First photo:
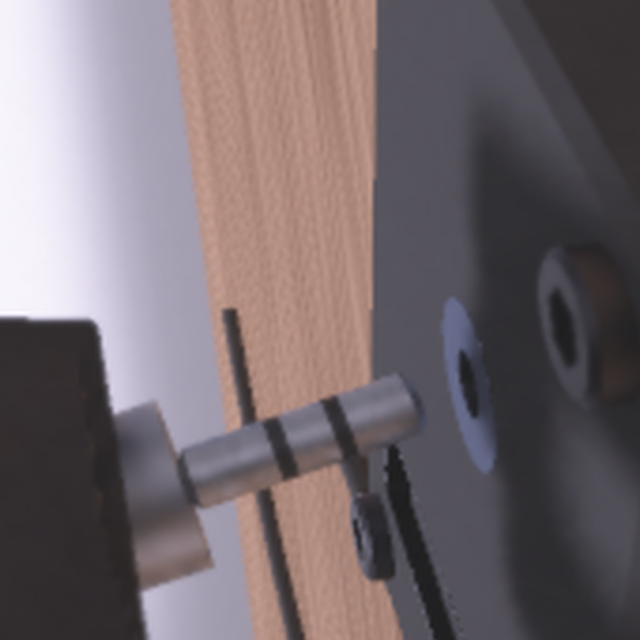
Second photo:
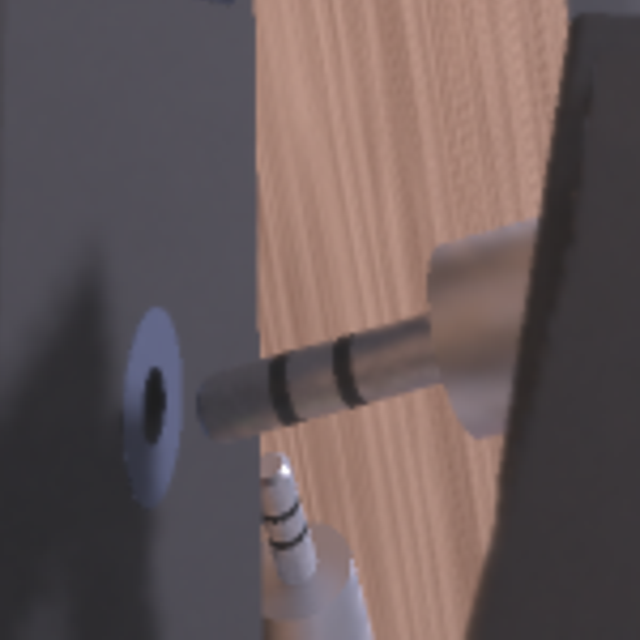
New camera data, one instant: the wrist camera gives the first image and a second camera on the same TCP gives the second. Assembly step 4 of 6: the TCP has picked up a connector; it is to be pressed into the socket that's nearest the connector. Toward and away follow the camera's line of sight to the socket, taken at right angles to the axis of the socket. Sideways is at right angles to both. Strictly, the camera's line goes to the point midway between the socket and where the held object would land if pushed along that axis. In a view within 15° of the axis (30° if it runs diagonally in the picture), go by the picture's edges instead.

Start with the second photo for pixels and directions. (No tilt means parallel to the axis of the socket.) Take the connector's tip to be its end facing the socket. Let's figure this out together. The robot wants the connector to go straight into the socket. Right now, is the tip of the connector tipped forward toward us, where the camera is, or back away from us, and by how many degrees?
Back away from us, 7 degrees.
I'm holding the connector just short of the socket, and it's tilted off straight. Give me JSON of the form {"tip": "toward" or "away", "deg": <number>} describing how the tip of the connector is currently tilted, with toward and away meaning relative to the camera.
{"tip": "away", "deg": 7}
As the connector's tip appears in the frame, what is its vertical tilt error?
Tip tilted down
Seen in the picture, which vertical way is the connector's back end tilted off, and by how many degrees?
Up, 10°
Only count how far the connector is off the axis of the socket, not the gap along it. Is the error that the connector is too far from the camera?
No
